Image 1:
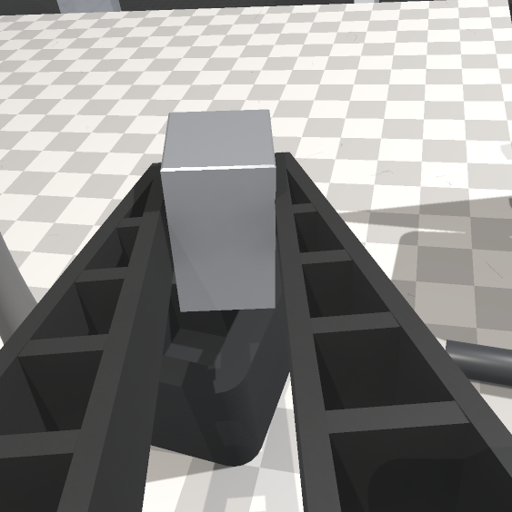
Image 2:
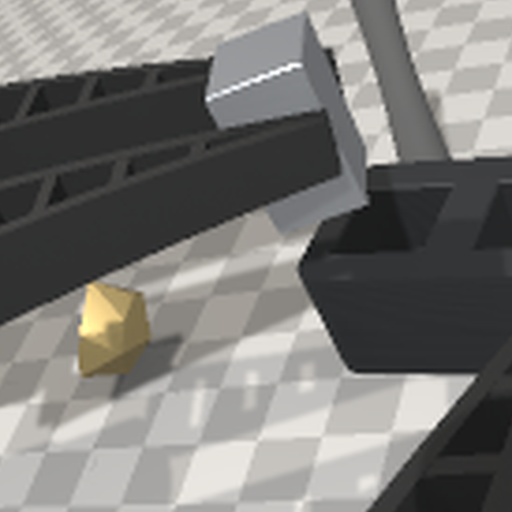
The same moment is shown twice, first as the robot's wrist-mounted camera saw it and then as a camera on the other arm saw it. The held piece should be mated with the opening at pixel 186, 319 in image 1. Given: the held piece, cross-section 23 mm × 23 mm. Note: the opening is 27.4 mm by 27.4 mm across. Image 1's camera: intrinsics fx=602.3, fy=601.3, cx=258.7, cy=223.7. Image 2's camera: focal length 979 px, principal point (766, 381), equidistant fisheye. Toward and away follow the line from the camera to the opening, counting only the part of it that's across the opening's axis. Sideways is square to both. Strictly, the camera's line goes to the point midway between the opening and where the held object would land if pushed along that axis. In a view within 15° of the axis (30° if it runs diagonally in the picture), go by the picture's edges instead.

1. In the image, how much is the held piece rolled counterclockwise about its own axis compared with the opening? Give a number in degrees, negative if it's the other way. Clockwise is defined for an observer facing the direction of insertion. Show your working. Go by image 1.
Across its leading end, its midline runs from (184, 279) to (270, 276)
Matched to the opening, that would run from (188, 268) to (268, 287)
So it's rolled about 22° counterclockwise
Final answer: 22
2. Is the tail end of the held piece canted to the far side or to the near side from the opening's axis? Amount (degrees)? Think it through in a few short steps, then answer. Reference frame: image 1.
Leading end at (227, 277)
30 mm back along its center line: (221, 184)
If it were straight, that would be at (208, 182)
The difference has a component of 4.1 px to the near side
At about 2.45 px/mm, that's 4.1 / 2.45 = 1.7 mm
Its tail end leans asin(1.7 / 30) = 3° that way, so its leading end points to the far side
Final answer: 3° to the near side
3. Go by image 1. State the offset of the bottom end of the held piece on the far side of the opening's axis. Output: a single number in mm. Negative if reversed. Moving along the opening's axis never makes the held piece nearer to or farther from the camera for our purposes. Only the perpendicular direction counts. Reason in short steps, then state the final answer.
Image 1: leading end at (227, 277), opening at (186, 319)
Image 2: leading end at (324, 190), opening at (392, 217)
Let g be the gap along the axis, d the offset away from image 1's camera, and s the offset to the right in image 1
s ≈ 13.6 mm
In image 1 it looks 7.3 mm out along the axis: 0.7 g + 0.71 d - 0.04 s = 7.3
In image 2 it looks -13.3 mm across the axis (right is positive): 1.0 d - 0.01 s = -13.3
Solving: g = 24.6 mm, d = -13.2 mm
Final answer: -13.2
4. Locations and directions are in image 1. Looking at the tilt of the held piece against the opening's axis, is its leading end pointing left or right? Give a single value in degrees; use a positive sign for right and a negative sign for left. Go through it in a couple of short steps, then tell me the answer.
Leading end at (227, 277)
30 mm back along its center line: (221, 184)
If it were straight, that would be at (208, 182)
The difference has a component of 11.9 px right
At about 4.4 px/mm, that's 11.9 / 4.4 = 2.7 mm
Its tail end leans asin(2.7 / 30) = 5° that way, so its leading end points left
Final answer: -5
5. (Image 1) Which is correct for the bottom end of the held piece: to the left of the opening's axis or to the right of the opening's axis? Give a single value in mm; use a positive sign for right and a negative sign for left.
13.6
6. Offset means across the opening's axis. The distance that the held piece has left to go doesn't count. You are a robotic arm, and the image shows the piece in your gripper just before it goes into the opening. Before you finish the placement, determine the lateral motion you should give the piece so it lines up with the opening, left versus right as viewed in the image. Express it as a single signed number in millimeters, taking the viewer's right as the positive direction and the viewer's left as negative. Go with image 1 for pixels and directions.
-13.6 mm
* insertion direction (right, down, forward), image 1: [0.11, 0.78, 0.62]
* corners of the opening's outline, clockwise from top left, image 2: (366, 189), (452, 183), (421, 249), (330, 253)
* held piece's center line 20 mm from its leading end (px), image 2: (293, 129)
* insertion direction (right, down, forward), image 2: [0.06, 0.66, 0.75]
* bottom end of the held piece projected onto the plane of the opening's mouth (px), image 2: (356, 264)
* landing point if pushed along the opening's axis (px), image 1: (240, 340)
